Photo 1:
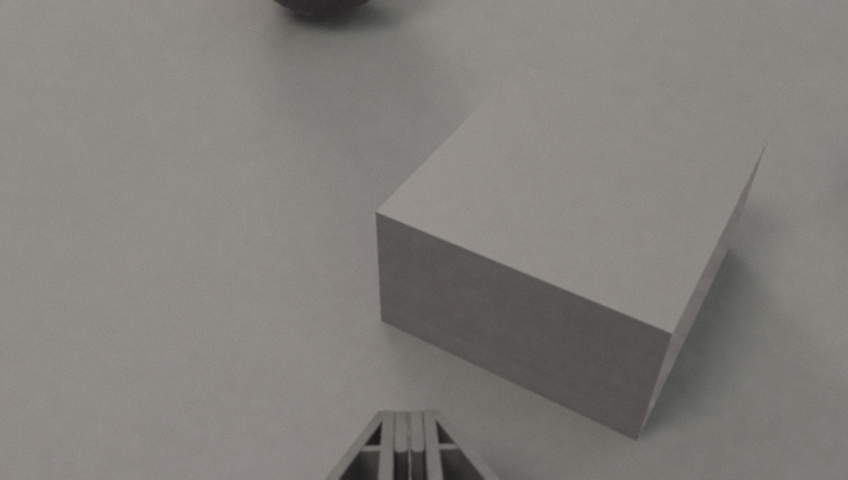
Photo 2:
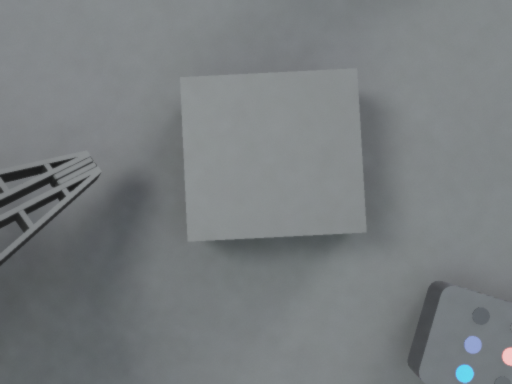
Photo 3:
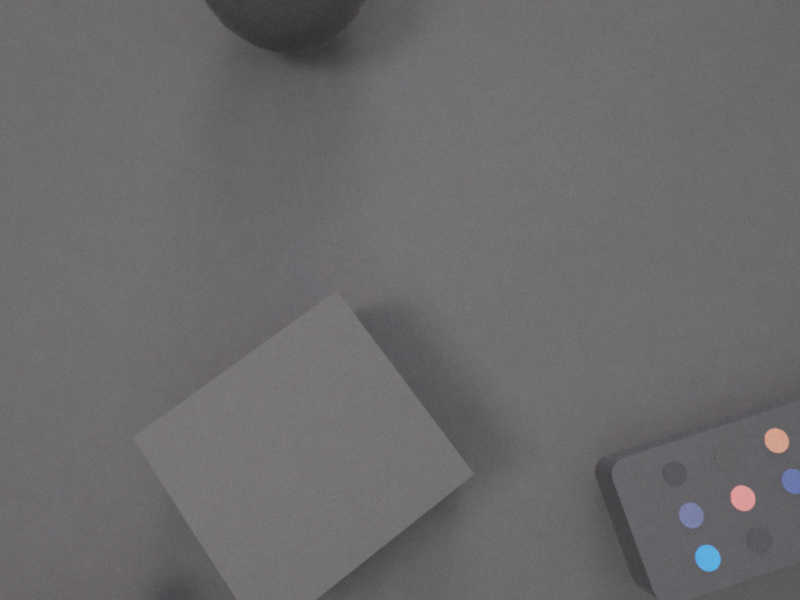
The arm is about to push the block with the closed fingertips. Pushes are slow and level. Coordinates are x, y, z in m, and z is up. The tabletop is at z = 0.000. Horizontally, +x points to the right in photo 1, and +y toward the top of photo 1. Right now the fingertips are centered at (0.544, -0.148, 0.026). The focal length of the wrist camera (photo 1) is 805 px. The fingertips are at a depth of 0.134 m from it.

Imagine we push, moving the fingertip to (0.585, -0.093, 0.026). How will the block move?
It slides, and turns counterclockwise by about 20° (seen from above).

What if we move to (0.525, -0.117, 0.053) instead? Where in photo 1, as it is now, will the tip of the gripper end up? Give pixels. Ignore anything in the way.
(296, 187)

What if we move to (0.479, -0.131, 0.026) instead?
(50, 350)

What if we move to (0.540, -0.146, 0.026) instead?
(381, 420)
